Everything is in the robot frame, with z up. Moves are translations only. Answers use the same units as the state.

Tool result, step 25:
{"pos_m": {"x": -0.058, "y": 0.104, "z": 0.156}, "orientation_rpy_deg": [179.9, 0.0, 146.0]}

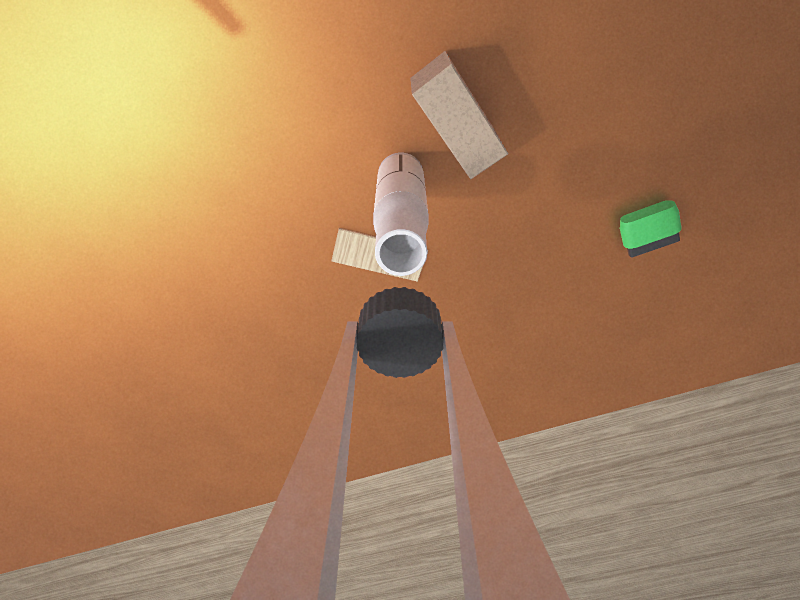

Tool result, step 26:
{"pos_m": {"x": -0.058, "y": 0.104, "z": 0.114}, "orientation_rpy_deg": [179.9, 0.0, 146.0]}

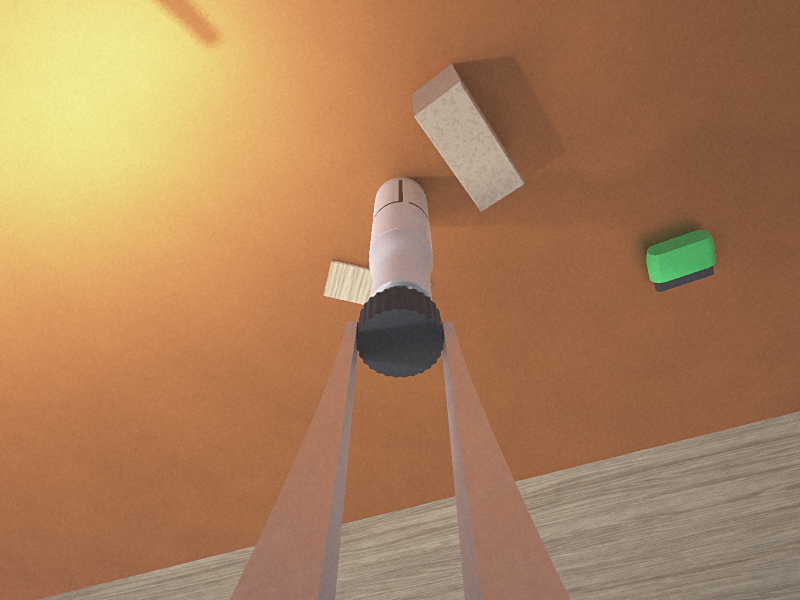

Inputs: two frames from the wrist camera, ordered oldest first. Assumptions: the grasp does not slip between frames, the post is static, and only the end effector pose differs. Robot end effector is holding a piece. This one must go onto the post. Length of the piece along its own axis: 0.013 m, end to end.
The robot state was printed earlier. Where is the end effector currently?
{"x": -0.058, "y": 0.104, "z": 0.114}
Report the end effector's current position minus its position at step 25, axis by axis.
{"x": 0.000, "y": 0.000, "z": -0.042}
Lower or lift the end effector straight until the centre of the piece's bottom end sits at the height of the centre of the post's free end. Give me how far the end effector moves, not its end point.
{"x": 0.000, "y": 0.000, "z": -0.010}
